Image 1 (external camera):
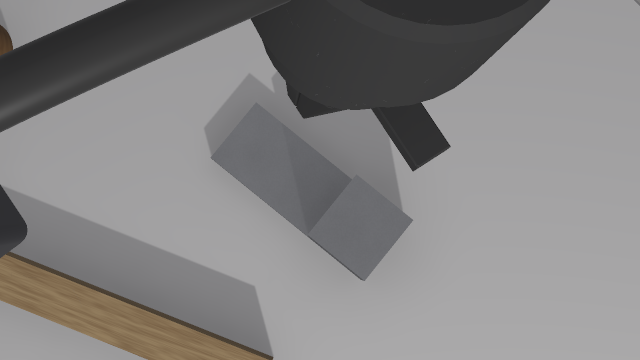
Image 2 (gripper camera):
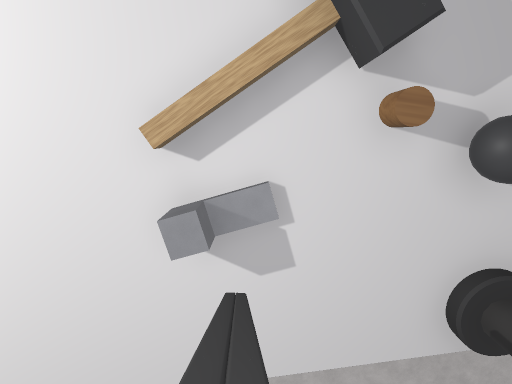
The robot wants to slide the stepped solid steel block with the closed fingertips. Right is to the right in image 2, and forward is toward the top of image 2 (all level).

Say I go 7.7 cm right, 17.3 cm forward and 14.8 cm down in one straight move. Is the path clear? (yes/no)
no
